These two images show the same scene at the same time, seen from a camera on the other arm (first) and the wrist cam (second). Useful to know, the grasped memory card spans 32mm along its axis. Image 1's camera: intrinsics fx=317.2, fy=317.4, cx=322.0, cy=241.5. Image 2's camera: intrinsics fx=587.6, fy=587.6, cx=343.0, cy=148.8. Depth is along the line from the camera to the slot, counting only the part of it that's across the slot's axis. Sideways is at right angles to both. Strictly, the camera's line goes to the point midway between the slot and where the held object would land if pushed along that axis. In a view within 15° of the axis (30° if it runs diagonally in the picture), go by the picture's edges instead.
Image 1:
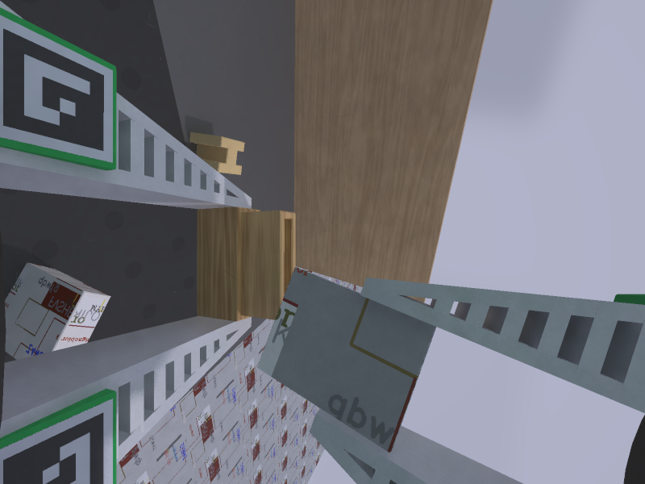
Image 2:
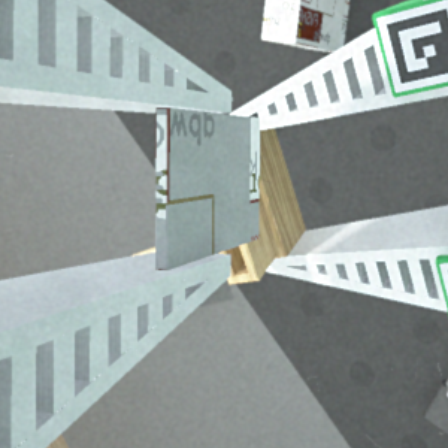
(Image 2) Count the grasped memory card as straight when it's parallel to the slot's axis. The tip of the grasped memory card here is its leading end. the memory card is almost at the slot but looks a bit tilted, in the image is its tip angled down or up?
its tip is angled down.
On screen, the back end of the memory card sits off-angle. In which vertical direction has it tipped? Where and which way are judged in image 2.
Up
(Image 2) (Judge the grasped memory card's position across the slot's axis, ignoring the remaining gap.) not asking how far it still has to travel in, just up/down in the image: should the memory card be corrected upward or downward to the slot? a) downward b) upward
a
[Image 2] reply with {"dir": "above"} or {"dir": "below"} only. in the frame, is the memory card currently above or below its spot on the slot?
{"dir": "above"}
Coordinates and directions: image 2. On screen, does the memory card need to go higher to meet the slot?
No
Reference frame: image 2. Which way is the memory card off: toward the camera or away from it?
Toward the camera, 18 mm.
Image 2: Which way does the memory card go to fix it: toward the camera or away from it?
Away from the camera, 18 mm.
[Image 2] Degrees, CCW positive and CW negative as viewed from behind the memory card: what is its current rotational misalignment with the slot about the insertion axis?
-12°
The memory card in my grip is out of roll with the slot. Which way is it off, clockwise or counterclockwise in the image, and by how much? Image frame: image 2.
Clockwise, by 12°.
